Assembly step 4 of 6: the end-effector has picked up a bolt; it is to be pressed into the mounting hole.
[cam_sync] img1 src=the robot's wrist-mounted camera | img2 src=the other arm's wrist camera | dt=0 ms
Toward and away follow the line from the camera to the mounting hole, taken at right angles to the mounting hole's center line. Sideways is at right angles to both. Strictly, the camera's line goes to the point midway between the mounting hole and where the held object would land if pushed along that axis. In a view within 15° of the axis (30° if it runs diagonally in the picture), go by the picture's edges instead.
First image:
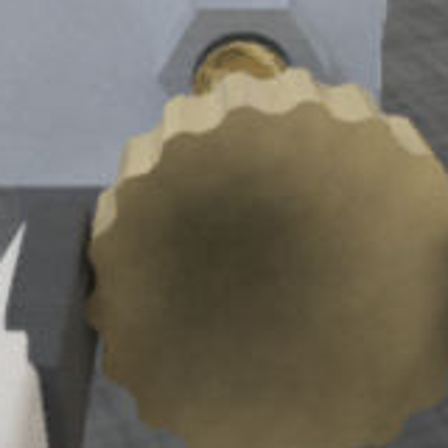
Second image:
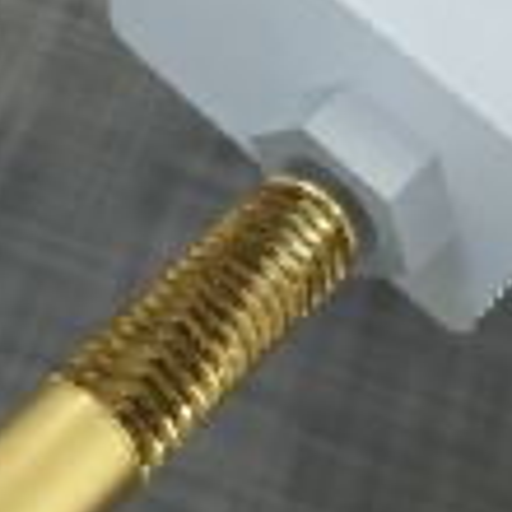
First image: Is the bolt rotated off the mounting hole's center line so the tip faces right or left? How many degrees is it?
Left, 2.7°
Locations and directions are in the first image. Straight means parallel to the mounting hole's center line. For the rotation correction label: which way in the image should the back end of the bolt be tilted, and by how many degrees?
Left, 2.7°
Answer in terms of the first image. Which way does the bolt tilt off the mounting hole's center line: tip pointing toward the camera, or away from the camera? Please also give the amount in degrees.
Away, 14.1°
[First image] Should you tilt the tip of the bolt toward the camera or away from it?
toward
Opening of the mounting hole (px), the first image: (243, 79)
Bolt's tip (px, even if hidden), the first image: (243, 90)
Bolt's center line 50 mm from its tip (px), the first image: (258, 162)
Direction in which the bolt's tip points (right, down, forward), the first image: [-0.06, -0.33, 0.94]
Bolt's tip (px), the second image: (308, 224)
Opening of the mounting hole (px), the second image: (327, 205)
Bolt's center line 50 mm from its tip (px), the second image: (101, 425)
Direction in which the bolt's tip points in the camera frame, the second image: [0.63, -0.49, 0.61]
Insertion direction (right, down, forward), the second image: [0.70, -0.60, 0.39]
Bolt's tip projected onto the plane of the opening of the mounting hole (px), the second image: (327, 205)
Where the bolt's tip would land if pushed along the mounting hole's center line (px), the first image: (243, 79)
